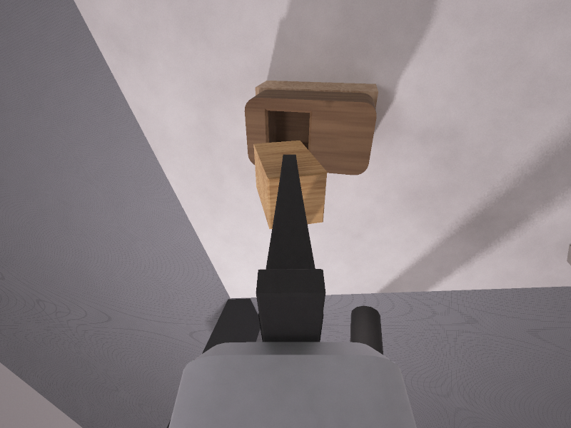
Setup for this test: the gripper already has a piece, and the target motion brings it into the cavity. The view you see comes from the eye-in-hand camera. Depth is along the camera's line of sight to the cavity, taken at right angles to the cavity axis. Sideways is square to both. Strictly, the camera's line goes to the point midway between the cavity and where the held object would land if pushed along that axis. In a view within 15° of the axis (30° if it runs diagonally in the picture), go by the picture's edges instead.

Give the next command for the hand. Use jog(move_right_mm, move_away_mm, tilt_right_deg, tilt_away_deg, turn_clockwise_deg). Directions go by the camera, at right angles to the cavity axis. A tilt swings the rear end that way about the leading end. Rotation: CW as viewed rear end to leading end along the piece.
jog(-5.0, -7.1, -20, 14, 0)

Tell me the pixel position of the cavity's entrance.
(288, 133)

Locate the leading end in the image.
(277, 163)

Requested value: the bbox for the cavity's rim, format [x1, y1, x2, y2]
[267, 111, 309, 154]

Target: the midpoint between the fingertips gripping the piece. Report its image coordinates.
(289, 184)

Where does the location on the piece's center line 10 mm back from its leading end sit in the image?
(280, 169)

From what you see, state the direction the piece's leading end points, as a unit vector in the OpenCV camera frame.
[-0.22, -0.51, 0.83]

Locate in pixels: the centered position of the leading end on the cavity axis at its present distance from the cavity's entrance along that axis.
(276, 151)

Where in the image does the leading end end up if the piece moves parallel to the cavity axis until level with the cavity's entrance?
(288, 144)
